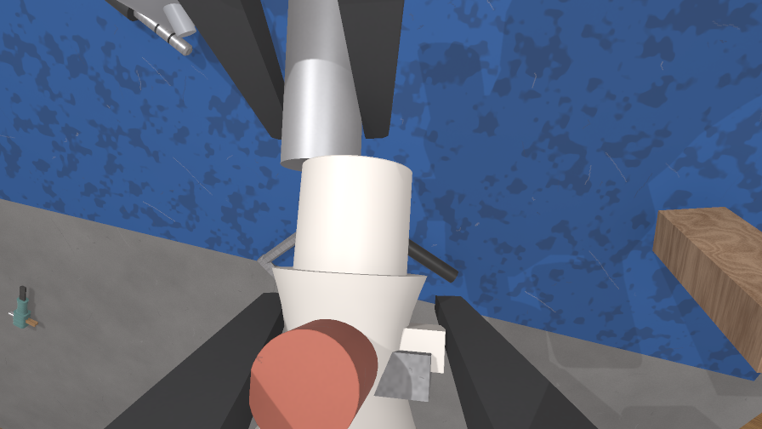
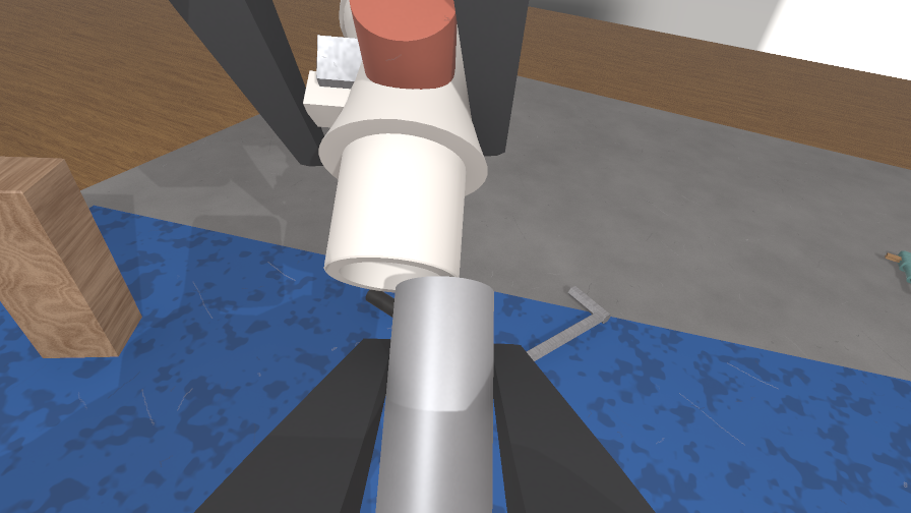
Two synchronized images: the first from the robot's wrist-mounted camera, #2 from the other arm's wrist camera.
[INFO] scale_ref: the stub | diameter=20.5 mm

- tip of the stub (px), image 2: [444, 291]
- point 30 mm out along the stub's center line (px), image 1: [316, 283]
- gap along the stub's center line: 1.4 mm
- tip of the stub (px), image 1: [321, 166]
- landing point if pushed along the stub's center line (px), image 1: [358, 163]
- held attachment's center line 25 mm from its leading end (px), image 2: [404, 167]
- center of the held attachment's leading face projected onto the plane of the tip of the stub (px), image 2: [391, 284]
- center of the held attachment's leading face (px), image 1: [358, 169]
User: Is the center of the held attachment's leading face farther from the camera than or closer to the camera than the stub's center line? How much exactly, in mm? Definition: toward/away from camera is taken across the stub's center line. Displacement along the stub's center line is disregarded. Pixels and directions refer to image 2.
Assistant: 2.9 mm closer
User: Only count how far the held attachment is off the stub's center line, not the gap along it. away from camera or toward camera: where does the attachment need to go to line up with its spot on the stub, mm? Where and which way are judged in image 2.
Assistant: away from camera, 2.9 mm
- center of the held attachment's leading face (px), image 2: [392, 277]
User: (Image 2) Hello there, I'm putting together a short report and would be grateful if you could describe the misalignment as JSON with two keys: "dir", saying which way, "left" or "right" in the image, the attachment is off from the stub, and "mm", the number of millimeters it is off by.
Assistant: {"dir": "left", "mm": 10.9}
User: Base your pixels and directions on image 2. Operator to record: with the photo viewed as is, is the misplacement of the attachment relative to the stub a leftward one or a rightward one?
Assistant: Leftward
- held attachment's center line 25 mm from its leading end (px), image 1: [350, 271]
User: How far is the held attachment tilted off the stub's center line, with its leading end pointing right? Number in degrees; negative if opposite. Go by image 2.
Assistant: -1
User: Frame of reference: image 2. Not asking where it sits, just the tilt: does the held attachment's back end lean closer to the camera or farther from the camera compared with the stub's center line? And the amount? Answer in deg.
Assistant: 3° closer
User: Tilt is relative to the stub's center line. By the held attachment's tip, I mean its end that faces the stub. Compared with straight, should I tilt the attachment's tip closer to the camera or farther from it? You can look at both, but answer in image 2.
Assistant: Closer to the camera.
